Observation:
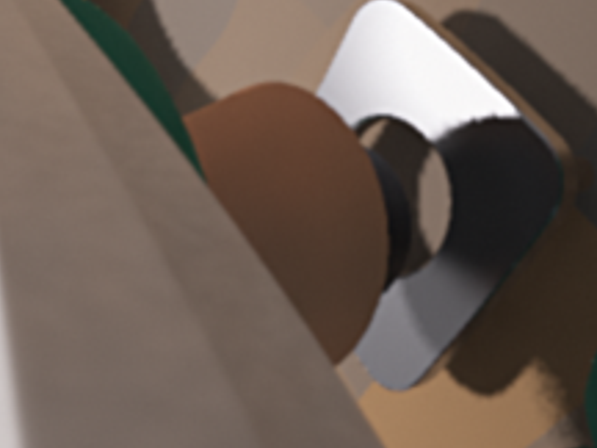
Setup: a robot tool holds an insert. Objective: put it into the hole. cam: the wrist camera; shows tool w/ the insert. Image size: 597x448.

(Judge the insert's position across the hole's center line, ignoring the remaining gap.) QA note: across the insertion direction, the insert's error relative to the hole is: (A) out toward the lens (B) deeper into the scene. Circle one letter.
A
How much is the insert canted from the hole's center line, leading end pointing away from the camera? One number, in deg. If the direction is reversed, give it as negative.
0.5
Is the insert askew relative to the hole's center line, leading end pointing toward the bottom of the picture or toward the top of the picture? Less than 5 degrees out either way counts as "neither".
neither
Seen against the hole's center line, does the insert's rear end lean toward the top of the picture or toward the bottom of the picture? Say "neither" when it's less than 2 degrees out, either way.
neither
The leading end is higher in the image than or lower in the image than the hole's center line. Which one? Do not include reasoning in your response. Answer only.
Lower
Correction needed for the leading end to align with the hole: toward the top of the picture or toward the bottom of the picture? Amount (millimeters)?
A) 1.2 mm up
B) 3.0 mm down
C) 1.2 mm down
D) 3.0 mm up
D
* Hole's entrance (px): [384, 197]
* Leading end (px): [351, 223]
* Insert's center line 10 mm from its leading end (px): [301, 229]
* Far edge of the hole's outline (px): [328, 204]
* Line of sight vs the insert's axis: 40.5 degrees
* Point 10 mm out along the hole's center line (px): [341, 201]
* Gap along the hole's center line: 14.2 mm
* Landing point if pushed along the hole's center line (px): [412, 214]
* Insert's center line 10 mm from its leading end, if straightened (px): [301, 230]
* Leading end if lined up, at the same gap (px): [322, 204]
